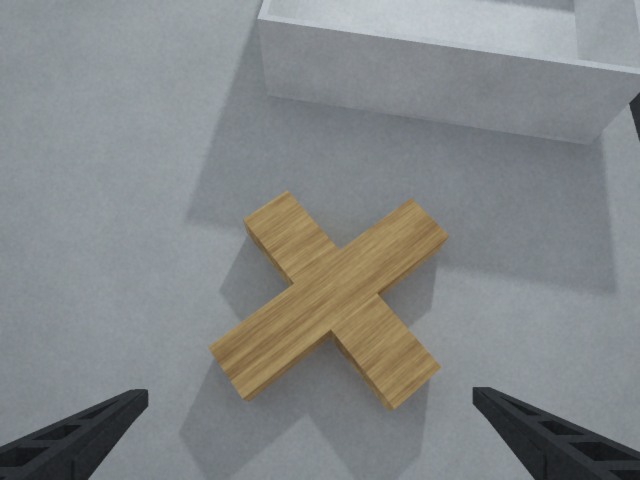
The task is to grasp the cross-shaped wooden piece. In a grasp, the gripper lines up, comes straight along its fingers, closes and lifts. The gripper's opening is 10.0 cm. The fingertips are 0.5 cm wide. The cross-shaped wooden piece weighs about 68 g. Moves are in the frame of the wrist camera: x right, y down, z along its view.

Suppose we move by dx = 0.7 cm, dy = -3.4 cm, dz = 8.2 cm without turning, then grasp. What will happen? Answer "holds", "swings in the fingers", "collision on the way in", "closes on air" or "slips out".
holds

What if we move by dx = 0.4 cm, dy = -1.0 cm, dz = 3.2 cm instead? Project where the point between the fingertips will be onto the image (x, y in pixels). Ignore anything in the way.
(323, 341)

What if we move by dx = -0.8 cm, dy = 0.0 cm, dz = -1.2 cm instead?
(282, 411)

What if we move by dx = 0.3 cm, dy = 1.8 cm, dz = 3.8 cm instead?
(321, 406)

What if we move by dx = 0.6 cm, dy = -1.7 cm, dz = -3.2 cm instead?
(335, 372)

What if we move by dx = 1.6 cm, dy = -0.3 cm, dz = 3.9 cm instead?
(353, 353)

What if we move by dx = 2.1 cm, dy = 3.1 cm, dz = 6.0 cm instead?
(361, 416)

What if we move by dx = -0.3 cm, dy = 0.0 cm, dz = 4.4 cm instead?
(305, 357)
